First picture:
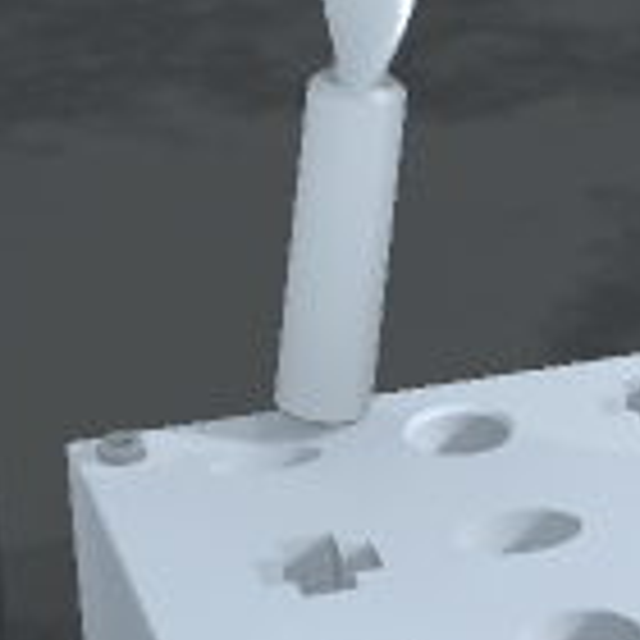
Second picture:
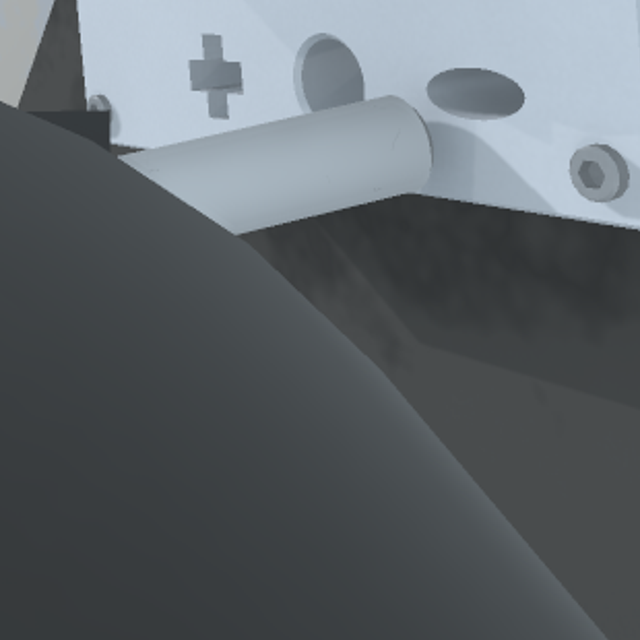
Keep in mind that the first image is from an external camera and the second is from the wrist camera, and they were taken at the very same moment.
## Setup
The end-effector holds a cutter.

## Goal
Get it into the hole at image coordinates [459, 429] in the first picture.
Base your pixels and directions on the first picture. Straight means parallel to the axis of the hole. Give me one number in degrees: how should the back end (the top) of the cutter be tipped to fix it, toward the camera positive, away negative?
+7°
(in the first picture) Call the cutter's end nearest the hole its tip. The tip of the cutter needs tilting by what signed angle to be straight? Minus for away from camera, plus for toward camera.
-7°
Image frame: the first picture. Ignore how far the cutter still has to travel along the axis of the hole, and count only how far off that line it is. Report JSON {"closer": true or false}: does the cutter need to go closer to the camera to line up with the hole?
{"closer": true}
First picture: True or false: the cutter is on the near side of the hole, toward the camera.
False
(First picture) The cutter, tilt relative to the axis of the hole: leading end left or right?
Left
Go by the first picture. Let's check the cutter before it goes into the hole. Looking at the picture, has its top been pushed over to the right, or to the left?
Right
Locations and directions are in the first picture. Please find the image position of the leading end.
(321, 414)
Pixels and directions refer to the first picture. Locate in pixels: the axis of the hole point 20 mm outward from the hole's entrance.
(451, 276)
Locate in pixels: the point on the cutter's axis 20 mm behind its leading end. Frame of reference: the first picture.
(339, 253)
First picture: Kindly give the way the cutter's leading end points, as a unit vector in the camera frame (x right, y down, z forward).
[-0.11, 0.93, 0.36]
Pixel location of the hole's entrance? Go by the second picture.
(327, 84)
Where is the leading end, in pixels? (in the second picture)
(409, 141)
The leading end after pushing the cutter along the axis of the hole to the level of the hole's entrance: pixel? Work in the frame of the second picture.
(421, 138)
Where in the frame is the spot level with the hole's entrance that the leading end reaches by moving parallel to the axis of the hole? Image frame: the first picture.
(322, 428)
